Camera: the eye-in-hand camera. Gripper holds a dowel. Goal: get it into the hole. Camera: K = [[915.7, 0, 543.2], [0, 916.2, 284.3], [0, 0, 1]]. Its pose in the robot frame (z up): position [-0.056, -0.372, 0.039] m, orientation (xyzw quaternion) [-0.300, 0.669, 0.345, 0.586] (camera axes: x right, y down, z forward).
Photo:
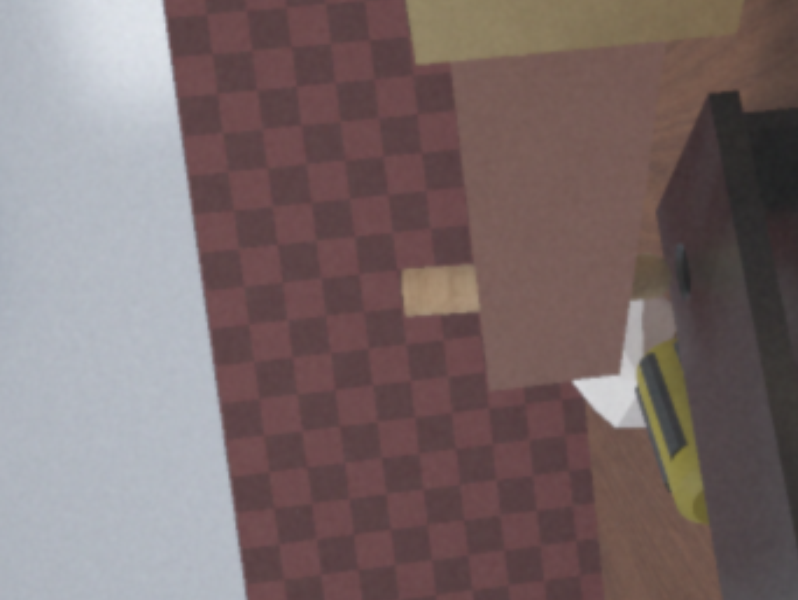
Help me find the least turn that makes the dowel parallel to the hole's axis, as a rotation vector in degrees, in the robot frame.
[-1, -2, 0]

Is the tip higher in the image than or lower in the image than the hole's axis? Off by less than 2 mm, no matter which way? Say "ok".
ok

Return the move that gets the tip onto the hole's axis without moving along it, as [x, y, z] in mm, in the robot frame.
[-0.1, -0.7, 0.0]

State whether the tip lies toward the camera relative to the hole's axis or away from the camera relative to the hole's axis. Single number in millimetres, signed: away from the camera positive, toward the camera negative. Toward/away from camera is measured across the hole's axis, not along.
0.6

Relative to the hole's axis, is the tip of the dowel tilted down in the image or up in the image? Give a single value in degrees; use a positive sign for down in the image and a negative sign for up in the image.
3

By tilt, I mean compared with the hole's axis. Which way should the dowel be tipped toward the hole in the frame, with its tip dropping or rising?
rising

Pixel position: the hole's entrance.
(682, 272)

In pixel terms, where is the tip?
(670, 275)

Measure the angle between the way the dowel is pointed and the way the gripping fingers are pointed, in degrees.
89

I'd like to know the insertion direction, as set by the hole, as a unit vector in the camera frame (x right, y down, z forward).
[0.99, -0.11, 0.08]

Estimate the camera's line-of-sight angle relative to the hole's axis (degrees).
77

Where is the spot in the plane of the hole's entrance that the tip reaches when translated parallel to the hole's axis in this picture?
(682, 273)

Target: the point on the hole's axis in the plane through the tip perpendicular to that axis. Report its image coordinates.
(671, 273)

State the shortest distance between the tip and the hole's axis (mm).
0.7
